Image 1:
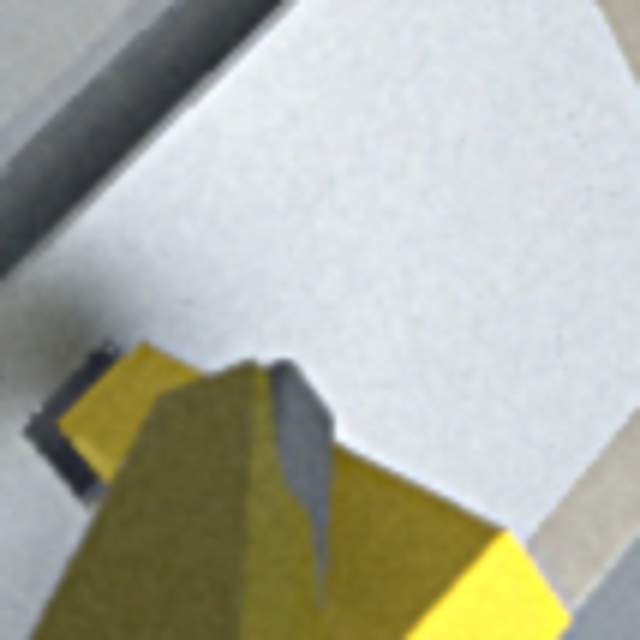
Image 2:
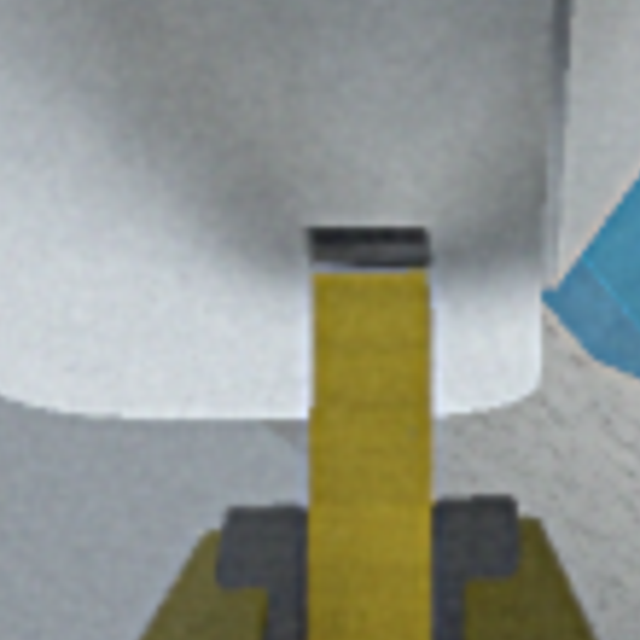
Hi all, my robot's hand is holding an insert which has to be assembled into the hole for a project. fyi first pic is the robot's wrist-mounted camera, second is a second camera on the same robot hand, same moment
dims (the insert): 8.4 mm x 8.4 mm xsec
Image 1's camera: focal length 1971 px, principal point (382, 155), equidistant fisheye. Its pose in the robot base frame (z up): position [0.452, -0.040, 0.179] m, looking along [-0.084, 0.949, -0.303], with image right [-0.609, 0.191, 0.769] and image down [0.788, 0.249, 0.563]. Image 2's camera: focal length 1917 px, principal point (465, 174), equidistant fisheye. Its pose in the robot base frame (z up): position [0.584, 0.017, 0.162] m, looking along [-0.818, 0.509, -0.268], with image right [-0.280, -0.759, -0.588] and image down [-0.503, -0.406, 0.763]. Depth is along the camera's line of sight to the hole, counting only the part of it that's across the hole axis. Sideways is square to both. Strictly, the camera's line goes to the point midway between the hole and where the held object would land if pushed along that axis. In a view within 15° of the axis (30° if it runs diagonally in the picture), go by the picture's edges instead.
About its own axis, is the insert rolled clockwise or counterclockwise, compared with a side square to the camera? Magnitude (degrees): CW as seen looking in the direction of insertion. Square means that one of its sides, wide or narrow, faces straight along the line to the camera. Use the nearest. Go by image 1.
17.2° clockwise
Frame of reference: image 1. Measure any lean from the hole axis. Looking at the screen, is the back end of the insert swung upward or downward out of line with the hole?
downward
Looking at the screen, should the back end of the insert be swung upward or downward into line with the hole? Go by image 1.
upward
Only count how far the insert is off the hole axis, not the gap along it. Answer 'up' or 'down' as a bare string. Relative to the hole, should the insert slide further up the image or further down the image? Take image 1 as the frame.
down
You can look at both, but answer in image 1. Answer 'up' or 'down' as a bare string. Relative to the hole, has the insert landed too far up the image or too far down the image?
up
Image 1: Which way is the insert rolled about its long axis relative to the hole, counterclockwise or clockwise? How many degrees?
0.3° clockwise
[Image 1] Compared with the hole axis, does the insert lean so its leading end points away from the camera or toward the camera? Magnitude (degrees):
1.4° away
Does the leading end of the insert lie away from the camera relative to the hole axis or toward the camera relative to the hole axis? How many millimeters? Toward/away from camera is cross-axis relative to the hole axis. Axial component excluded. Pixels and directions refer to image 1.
0 mm
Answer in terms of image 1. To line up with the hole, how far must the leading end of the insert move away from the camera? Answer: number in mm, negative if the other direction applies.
0
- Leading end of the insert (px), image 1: (131, 421)
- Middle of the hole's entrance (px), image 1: (98, 426)
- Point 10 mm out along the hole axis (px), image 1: (175, 467)
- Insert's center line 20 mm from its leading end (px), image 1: (291, 516)
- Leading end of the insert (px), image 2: (373, 292)
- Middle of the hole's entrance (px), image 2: (367, 247)
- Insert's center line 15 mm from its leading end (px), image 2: (373, 489)
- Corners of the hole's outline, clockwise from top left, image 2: (303, 229), (423, 227), (428, 264), (315, 266)
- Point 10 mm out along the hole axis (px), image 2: (366, 379)
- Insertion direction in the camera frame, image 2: [-0.01, -0.94, 0.35]
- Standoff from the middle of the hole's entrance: 3 mm
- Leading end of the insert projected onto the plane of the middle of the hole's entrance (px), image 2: (373, 253)
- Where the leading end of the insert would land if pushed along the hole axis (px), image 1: (109, 409)
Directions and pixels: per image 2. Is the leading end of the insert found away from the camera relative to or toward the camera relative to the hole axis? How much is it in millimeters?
1 mm away
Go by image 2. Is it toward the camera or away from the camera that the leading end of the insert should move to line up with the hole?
Toward
